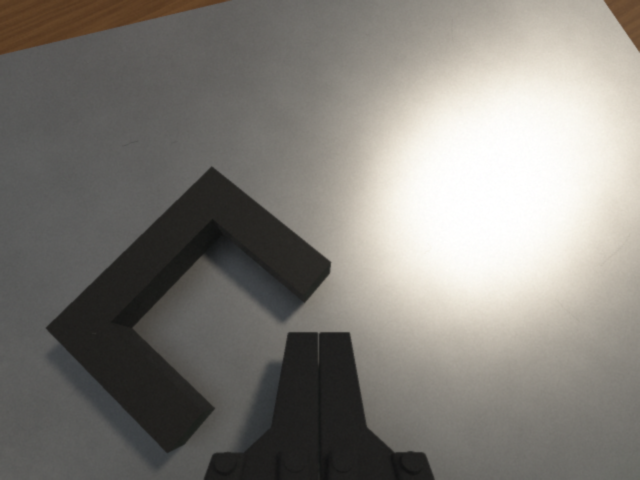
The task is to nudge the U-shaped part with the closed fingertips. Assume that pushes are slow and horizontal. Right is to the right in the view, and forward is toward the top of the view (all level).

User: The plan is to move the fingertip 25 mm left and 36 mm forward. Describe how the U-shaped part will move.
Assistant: It slides, and turns counterclockwise by about 20° (seen from above).

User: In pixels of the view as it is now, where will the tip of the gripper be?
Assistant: (245, 240)

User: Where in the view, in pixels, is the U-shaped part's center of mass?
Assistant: (186, 287)

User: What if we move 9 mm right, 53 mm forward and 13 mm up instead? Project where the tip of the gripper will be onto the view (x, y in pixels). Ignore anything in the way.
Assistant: (346, 181)

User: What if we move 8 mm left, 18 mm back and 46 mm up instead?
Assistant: (277, 428)

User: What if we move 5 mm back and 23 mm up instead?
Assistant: (318, 362)
